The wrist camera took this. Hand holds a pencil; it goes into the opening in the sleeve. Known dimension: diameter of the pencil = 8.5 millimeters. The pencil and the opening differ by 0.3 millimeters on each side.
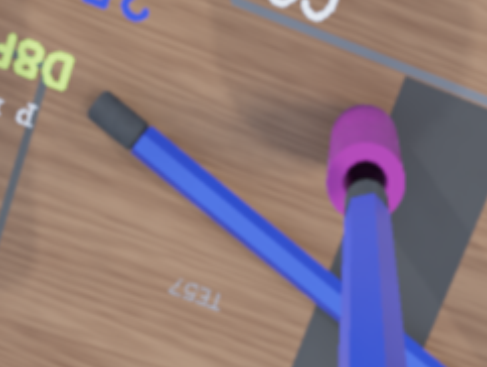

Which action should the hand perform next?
It's lined up and straight, so guide it straight in.
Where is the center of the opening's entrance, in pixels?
(365, 182)
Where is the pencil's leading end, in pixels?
(366, 200)
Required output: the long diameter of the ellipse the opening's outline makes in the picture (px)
44 px
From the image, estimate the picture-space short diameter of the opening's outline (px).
43 px
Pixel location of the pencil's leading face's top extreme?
(366, 184)
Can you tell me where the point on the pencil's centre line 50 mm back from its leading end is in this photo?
(368, 260)
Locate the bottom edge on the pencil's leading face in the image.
(366, 217)
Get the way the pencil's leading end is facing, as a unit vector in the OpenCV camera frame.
[0.03, -0.35, 0.94]
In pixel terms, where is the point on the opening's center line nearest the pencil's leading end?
(366, 200)
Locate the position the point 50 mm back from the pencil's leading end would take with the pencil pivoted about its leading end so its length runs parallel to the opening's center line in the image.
(368, 260)
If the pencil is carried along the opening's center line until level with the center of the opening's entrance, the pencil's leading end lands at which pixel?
(365, 182)
